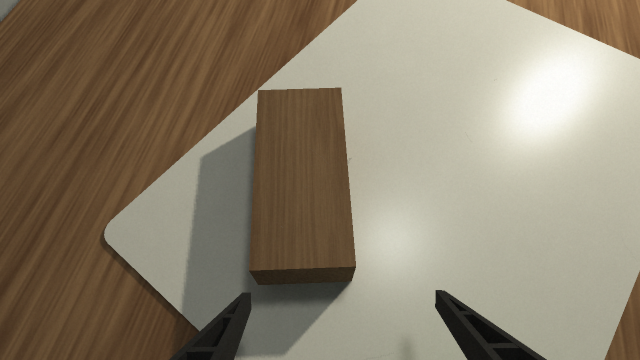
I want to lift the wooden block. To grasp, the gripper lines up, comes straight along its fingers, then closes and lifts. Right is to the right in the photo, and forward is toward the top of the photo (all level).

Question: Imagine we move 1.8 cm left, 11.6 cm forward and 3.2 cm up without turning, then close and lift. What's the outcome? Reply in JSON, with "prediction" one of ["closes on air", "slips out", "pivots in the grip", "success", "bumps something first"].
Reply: {"prediction": "closes on air"}

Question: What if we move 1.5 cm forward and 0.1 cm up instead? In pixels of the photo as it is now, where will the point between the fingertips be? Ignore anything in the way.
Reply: (342, 265)

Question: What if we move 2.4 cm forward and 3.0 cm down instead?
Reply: (339, 264)

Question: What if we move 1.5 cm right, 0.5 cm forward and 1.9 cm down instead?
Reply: (372, 295)
